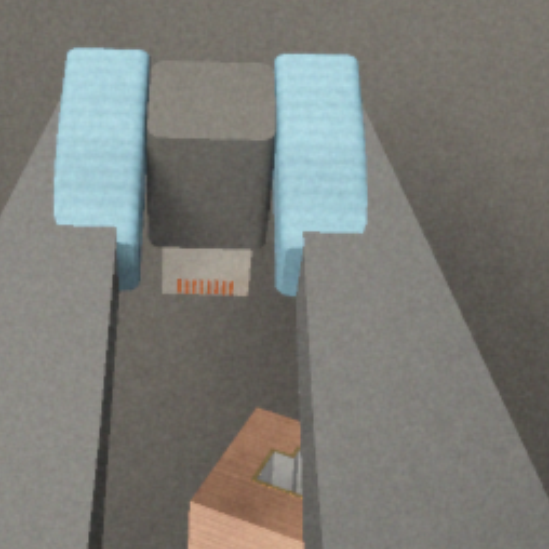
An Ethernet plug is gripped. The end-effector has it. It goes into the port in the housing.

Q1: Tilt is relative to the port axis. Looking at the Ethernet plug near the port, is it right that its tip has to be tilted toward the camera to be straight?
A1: Yes
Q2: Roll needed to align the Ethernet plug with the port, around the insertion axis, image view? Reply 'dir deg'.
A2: cw 25
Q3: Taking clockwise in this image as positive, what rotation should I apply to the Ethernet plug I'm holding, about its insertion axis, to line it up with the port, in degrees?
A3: +25°
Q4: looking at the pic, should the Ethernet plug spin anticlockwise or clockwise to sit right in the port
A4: clockwise
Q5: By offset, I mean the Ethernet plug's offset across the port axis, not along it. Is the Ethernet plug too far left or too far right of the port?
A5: left
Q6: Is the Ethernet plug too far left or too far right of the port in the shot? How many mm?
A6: Left, 16 mm
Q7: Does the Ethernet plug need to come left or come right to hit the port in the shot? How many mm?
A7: Right, 16 mm
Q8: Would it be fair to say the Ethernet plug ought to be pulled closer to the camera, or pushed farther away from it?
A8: pushed
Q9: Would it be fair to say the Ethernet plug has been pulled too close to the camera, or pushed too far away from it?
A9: pulled
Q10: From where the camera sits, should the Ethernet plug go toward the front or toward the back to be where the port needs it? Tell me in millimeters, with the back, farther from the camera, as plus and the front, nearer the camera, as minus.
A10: +3 mm
